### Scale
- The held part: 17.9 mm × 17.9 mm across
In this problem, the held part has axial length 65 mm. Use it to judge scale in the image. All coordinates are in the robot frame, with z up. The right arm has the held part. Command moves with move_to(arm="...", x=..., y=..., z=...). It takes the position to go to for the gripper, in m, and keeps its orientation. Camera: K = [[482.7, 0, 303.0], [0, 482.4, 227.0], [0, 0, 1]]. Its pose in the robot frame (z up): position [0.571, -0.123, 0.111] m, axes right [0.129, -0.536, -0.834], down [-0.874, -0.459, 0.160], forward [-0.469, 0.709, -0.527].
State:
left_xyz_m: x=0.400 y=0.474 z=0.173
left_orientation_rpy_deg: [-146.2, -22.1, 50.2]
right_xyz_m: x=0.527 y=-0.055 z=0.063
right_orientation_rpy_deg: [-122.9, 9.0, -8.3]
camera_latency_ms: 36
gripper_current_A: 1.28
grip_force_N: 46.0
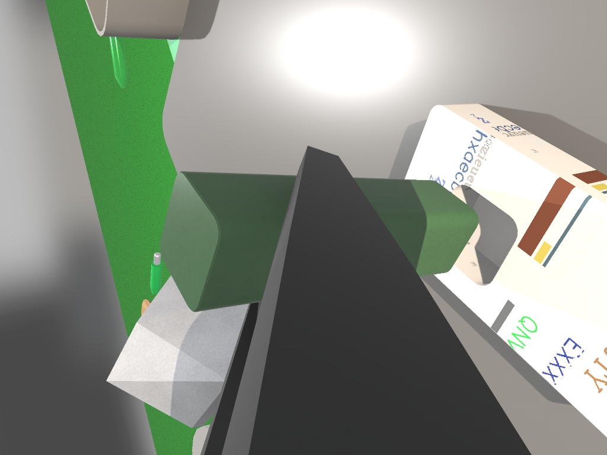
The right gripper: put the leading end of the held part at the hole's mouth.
move_to(arm="right", x=0.526, y=-0.060, z=0.056)
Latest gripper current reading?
1.28 A
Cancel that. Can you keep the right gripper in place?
move_to(arm="right", x=0.527, y=-0.055, z=0.063)
